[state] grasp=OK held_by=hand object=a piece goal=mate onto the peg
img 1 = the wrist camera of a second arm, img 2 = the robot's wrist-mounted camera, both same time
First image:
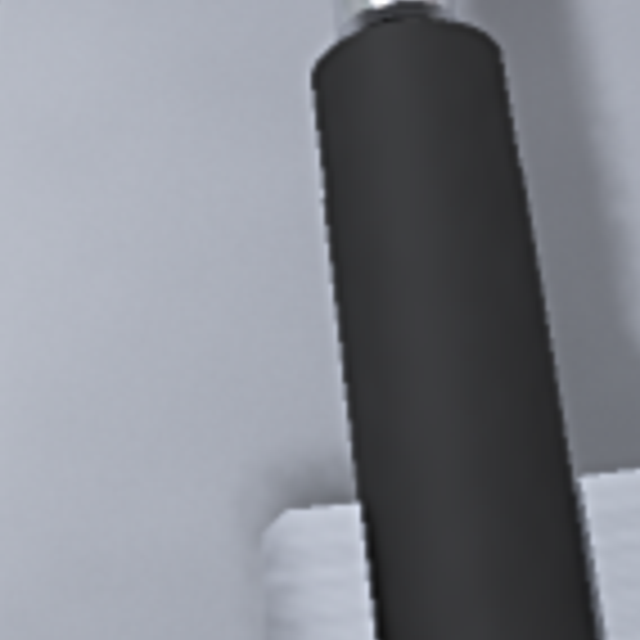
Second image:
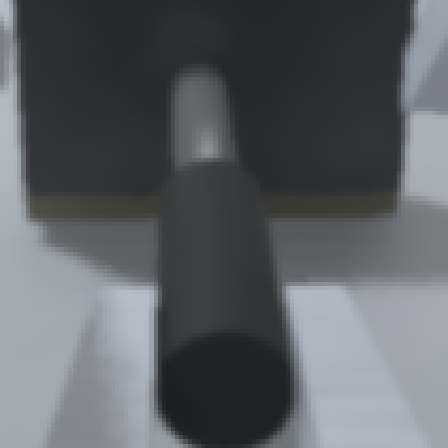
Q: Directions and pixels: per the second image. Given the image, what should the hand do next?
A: It's lined up and straight, so push it straight on.
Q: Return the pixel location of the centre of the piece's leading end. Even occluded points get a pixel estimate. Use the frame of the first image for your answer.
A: (406, 66)
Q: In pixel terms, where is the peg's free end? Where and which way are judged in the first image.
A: (399, 42)
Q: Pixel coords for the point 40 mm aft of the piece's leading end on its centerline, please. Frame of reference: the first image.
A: (469, 517)
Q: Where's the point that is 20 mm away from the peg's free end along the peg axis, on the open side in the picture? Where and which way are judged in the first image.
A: (430, 255)
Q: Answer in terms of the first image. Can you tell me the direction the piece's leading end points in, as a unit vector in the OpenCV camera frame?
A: [-0.09, -0.82, 0.57]
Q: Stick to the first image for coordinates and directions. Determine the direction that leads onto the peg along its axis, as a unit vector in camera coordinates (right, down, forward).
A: [-0.10, -0.82, 0.57]
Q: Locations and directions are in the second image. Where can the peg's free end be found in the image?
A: (208, 201)
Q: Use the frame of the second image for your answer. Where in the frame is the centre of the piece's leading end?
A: (210, 206)
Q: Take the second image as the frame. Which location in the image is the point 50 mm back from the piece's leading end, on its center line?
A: (222, 356)
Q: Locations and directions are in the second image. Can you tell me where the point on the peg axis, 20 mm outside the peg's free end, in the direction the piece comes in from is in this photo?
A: (213, 251)
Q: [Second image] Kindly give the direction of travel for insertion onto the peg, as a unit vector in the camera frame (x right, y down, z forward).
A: [0.01, -0.43, 0.90]
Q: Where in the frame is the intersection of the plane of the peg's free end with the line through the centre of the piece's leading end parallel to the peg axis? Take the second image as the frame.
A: (210, 201)
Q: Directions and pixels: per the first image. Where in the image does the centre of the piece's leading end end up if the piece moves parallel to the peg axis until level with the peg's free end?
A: (402, 42)
